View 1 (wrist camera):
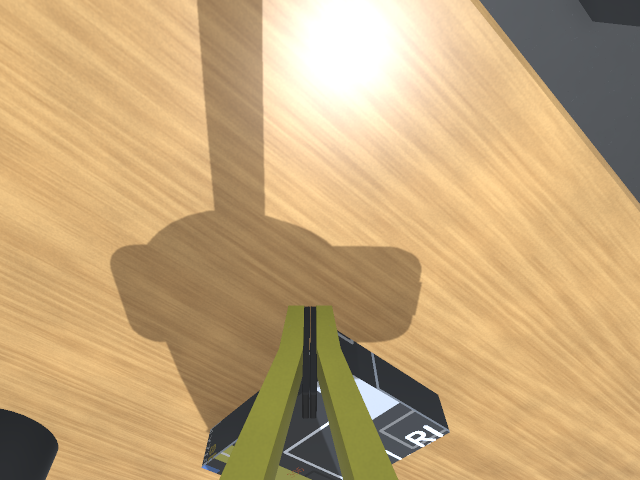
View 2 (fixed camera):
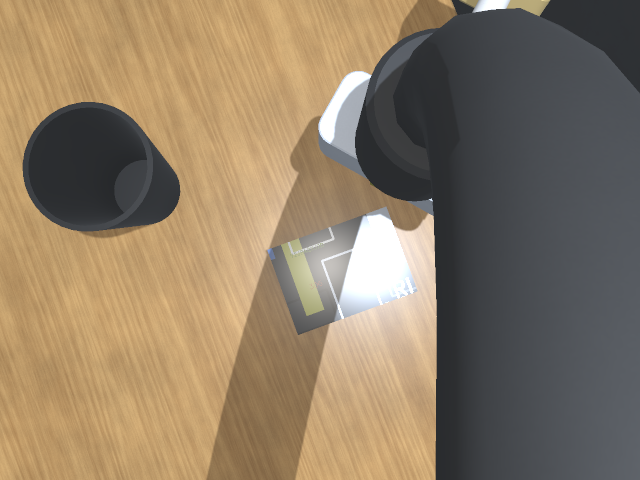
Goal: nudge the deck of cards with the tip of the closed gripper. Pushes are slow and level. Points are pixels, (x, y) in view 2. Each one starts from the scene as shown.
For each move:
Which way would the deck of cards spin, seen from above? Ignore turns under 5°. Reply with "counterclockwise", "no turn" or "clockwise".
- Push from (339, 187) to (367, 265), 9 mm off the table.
clockwise
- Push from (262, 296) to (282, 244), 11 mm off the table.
clockwise
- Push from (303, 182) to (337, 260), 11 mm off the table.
no turn
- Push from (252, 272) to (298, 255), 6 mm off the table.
clockwise
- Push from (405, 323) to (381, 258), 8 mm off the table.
counterclockwise
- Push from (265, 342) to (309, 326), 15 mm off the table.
counterclockwise
